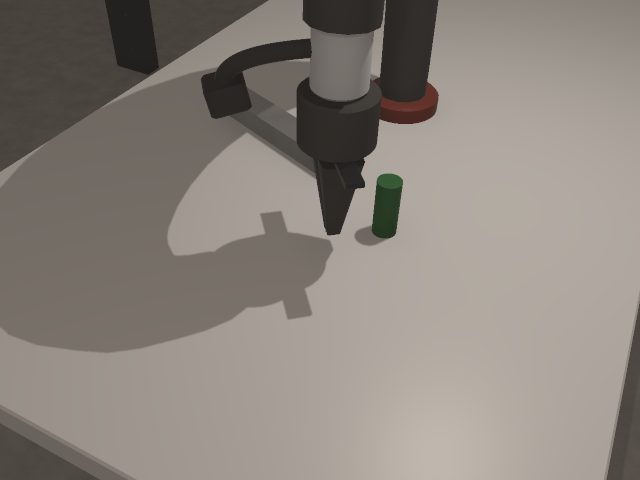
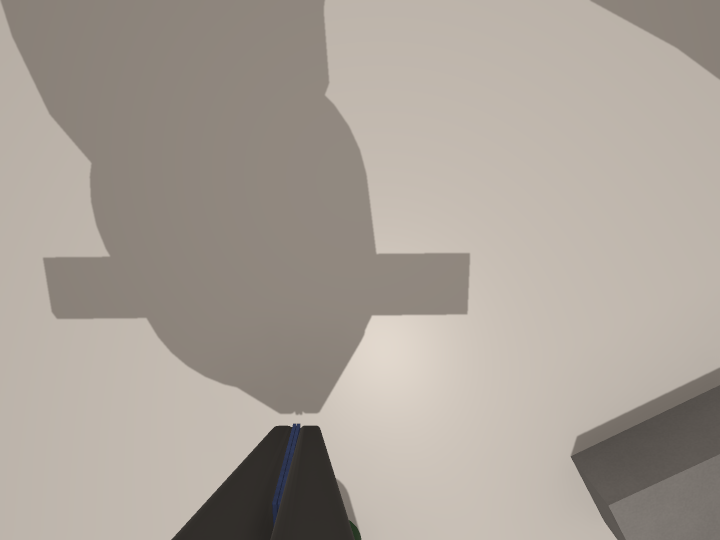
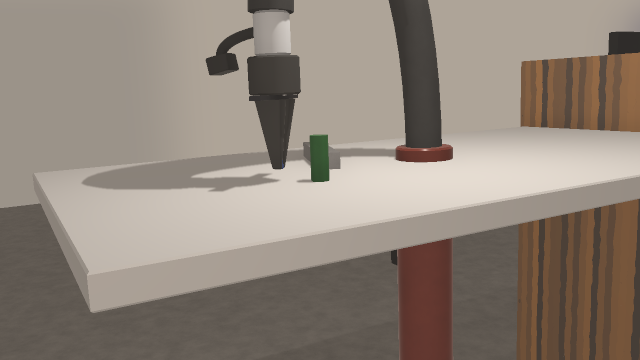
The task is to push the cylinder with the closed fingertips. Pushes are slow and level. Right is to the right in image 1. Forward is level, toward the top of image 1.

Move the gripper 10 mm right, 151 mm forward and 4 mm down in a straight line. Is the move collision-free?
No.
